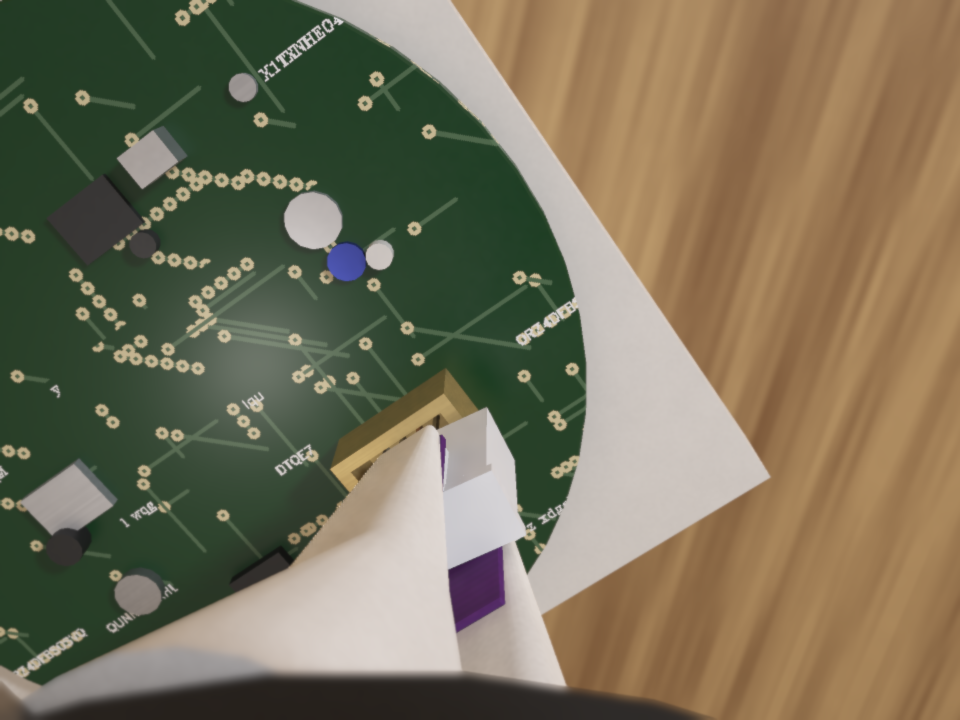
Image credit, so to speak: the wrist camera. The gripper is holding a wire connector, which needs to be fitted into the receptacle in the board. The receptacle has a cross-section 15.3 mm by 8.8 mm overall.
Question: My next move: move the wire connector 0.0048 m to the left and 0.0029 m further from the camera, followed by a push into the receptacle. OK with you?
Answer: No. Tilt the wire connector's rear end 2° further from the camera, pivoting on its leading end. Roll it 9° anticlockwise, as seen from its rear end. Then make that move, and slide it straight in.

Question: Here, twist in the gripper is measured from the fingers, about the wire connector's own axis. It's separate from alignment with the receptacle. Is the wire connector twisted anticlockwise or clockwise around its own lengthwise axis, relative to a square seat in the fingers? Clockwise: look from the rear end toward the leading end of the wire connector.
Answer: Clockwise
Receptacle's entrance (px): (414, 466)
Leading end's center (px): (450, 455)
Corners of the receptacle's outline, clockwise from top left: (350, 472), (440, 412), (478, 461), (389, 518)
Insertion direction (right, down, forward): [-0.01, -0.34, 0.94]
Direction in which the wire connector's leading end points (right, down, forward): [0.00, -0.30, 0.96]
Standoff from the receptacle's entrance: 0.0015 m
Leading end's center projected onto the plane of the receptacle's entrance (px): (451, 450)
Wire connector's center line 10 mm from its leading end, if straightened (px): (449, 489)
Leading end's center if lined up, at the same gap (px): (413, 471)
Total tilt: 3°
